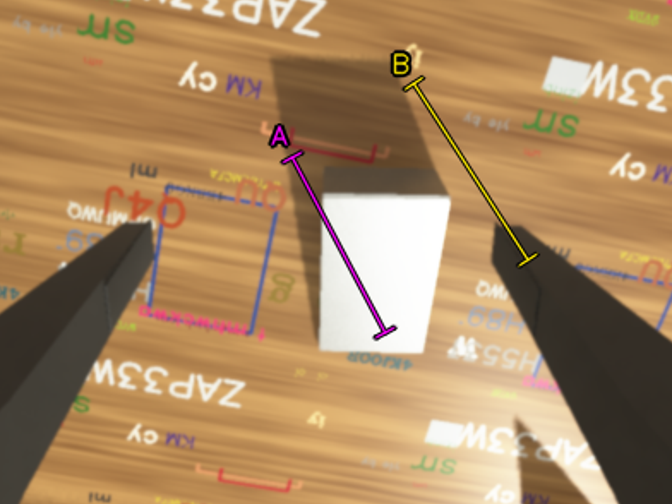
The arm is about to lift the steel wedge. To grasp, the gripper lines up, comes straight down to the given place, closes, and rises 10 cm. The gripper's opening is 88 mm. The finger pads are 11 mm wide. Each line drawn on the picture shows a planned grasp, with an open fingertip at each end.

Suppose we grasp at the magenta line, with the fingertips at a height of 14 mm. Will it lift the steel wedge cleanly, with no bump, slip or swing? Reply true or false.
false
